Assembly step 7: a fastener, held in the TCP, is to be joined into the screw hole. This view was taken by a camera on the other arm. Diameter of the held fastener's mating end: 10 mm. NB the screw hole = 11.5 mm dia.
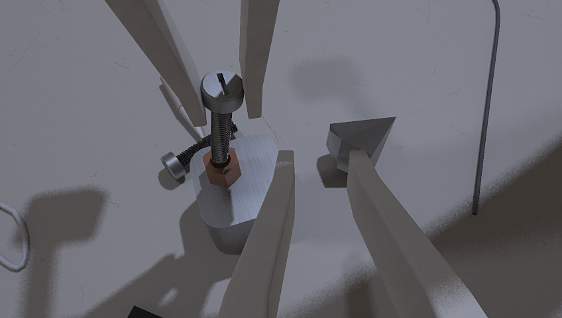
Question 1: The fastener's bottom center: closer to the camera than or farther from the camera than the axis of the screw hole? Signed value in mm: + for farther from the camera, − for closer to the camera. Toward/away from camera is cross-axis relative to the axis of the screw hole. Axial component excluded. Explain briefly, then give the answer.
Bottom at [219, 156], screw hole at [220, 159]
Gap along the axis ≈ 3.0 mm
Pushed straight in, it lands at [220, 159]
Its miss has a component of 0.3 px farther from the camera
Scale that way ≈ 1.51 px/mm
Offset = 0.3 / 1.51 = 0.2 mm
Answer: 0.2

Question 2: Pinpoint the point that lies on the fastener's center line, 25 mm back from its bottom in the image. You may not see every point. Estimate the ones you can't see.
[220, 129]

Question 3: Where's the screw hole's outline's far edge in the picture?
[217, 151]

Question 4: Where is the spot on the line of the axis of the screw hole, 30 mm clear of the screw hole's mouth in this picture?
[210, 127]

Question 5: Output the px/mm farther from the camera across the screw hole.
1.5

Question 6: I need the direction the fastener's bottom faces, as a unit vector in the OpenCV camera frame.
[-0.16, 0.54, 0.83]
